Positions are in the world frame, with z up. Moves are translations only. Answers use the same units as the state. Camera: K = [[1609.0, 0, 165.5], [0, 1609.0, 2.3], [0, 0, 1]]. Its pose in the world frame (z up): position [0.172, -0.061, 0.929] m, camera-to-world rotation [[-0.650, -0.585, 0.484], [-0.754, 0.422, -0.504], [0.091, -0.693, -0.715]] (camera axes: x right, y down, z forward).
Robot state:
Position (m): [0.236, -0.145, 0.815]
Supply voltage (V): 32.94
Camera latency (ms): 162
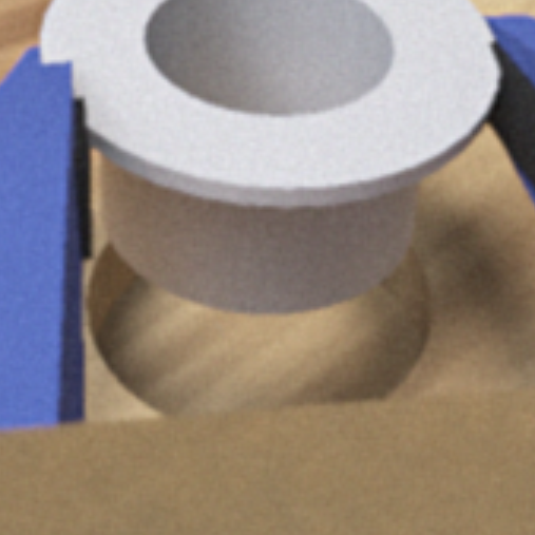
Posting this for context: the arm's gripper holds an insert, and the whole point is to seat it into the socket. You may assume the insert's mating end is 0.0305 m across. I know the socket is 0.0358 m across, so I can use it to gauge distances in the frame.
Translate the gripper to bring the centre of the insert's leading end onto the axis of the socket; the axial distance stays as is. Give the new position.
[0.237, -0.146, 0.815]
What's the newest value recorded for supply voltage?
32.94 V
